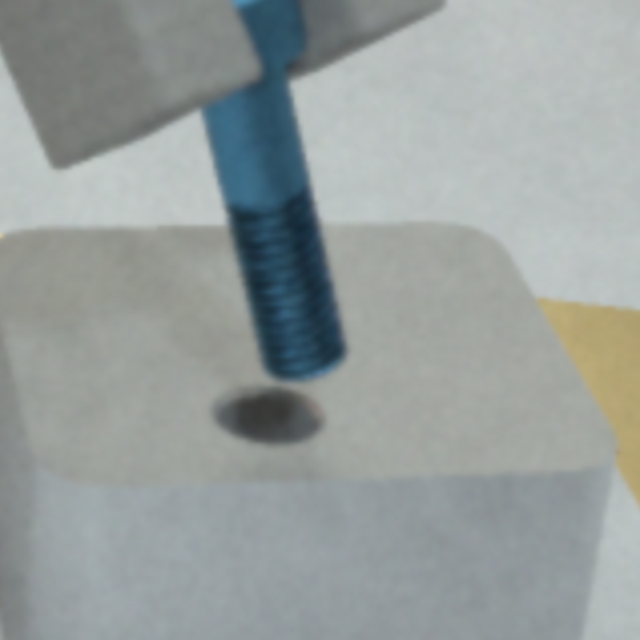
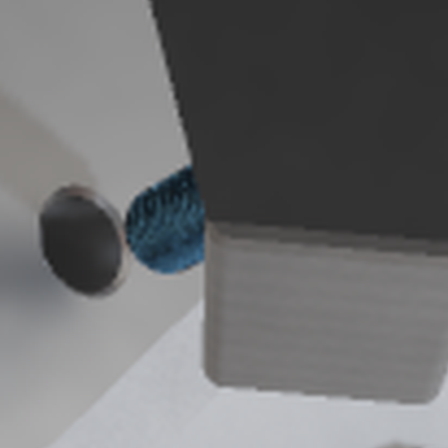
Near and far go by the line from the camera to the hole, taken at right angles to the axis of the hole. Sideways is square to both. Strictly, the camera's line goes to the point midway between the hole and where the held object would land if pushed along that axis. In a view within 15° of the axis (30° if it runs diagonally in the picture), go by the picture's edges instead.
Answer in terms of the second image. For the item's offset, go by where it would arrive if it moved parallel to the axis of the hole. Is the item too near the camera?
No

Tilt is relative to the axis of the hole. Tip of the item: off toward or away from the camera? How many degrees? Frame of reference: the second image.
Away, 17°

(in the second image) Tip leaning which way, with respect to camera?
Away from the camera.

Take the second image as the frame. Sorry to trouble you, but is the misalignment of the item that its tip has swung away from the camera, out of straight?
Yes

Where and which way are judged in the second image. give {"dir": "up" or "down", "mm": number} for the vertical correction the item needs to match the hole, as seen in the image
{"dir": "up", "mm": 2.3}

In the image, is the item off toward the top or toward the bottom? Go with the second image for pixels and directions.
Bottom

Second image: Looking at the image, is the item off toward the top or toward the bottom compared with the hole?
It's off toward the bottom of the image.
